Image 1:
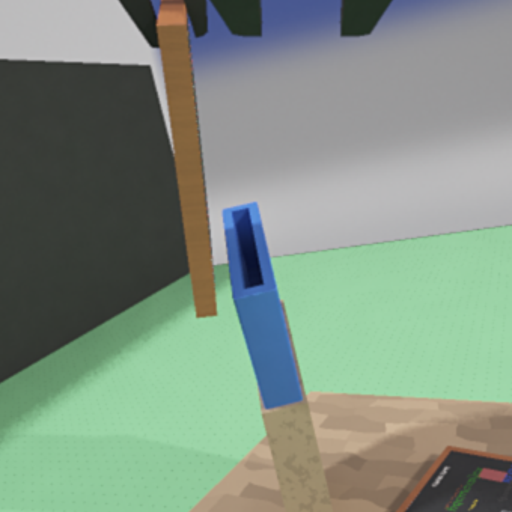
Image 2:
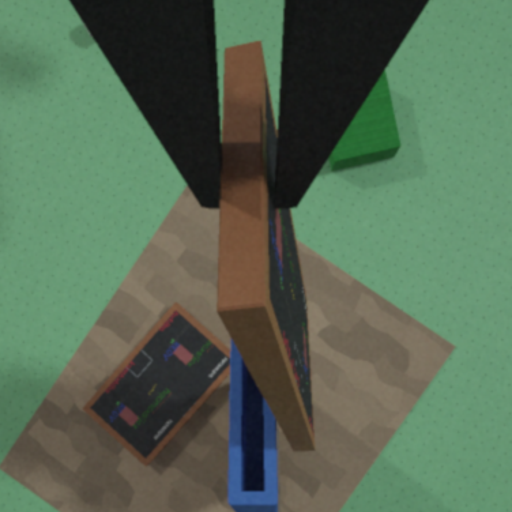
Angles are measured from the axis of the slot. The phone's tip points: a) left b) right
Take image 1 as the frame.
a
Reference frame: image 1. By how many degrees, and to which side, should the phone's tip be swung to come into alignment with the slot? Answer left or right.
9 degrees, right
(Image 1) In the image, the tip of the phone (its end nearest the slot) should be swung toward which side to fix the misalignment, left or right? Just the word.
right
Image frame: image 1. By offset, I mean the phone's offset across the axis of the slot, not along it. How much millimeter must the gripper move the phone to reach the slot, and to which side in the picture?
22 mm to the right
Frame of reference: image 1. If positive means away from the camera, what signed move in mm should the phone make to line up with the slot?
+13 mm
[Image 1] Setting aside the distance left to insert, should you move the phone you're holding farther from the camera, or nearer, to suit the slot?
Farther
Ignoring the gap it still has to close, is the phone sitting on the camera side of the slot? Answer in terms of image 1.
Yes
